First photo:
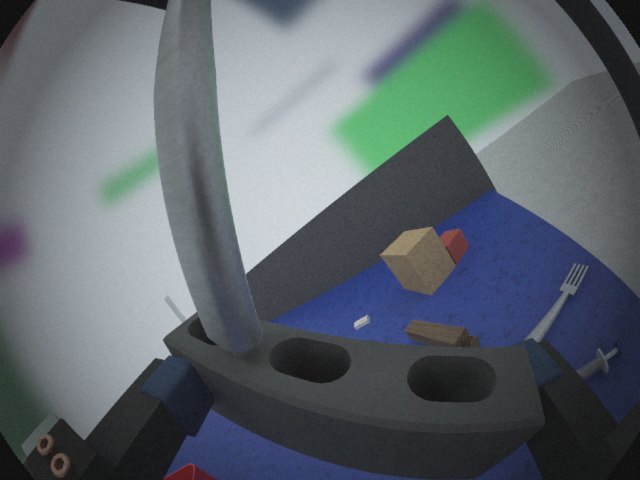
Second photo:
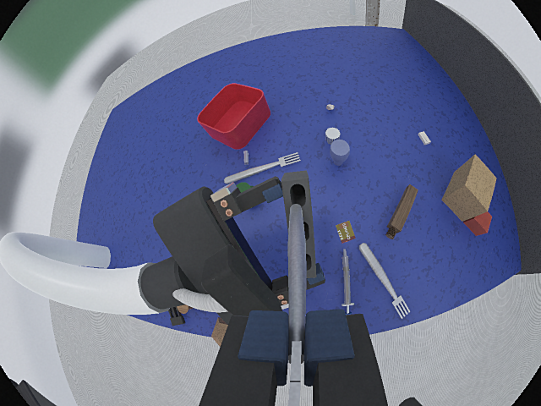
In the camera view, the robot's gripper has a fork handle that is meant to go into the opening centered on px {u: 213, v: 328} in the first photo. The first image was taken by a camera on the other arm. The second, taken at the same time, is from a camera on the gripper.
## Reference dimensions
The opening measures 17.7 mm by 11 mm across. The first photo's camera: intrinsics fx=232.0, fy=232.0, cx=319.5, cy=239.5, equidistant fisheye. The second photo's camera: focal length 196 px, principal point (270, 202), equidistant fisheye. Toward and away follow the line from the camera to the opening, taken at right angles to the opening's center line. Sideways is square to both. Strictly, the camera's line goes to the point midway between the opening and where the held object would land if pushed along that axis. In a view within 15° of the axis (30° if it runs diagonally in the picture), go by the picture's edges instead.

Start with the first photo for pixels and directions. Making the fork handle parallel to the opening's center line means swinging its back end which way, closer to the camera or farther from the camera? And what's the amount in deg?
closer, 1°
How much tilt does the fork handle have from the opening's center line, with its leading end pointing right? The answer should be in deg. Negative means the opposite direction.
-1
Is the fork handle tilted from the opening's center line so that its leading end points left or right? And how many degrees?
left, 1°
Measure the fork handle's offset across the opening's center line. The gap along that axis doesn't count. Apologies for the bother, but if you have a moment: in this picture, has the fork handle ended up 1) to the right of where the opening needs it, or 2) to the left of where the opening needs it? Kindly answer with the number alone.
1
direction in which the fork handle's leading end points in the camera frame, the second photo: [0.11, -0.29, 0.95]
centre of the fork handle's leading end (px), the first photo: (238, 346)
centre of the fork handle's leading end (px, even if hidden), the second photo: (296, 212)
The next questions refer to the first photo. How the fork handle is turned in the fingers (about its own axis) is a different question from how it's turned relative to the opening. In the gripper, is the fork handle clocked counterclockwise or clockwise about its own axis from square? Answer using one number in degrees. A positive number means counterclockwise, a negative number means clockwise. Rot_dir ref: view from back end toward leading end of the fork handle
0
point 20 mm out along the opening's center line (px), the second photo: (297, 204)
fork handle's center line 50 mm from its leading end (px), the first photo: (184, 113)
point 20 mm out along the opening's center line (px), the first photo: (187, 261)
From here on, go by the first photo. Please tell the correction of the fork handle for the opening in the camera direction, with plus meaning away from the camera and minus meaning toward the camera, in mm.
+11.8 mm
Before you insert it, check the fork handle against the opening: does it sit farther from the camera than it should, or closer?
Closer
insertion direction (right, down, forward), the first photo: [0.12, 0.94, 0.33]
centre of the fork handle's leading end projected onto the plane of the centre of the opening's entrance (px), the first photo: (238, 347)
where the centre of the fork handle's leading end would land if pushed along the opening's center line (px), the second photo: (296, 211)
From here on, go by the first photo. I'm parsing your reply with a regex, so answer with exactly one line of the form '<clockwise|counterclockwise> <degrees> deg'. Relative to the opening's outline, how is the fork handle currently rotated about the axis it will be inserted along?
clockwise 4 deg
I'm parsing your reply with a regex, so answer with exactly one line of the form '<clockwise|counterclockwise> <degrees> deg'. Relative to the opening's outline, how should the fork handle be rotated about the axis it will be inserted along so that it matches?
counterclockwise 4 deg
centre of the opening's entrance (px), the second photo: (298, 195)
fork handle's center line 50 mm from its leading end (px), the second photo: (296, 244)
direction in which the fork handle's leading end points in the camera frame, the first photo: [0.11, 0.95, 0.30]
